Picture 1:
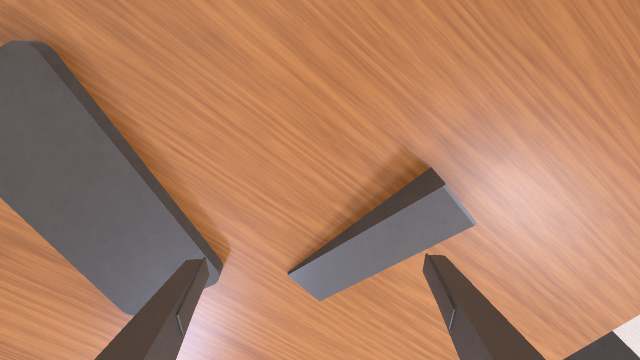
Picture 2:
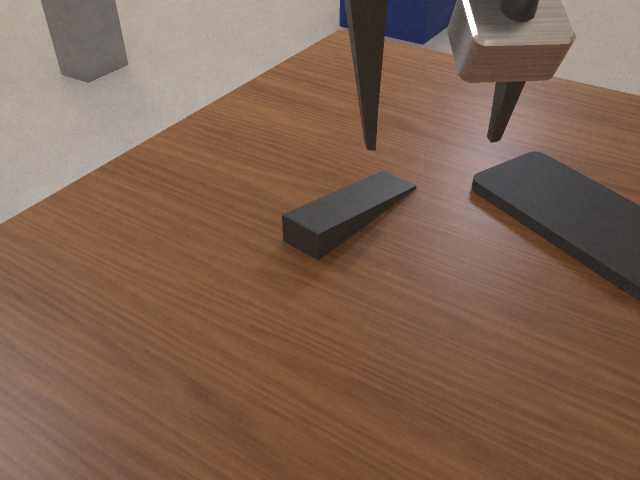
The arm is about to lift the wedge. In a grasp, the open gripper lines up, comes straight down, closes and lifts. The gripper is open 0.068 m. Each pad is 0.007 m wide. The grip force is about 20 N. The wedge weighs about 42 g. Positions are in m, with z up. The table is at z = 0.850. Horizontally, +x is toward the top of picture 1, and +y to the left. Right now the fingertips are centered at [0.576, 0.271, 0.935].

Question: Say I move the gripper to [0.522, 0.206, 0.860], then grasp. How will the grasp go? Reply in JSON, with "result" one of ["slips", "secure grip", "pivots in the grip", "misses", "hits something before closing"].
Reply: {"result": "hits something before closing"}

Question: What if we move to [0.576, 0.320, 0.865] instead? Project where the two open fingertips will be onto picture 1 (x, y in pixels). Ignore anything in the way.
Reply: [151, 175] and [284, 173]

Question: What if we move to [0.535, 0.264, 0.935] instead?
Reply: [241, 352] and [424, 348]

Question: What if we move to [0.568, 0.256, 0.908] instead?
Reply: [266, 236] and [434, 233]

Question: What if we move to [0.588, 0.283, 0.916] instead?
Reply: [183, 201] and [377, 198]
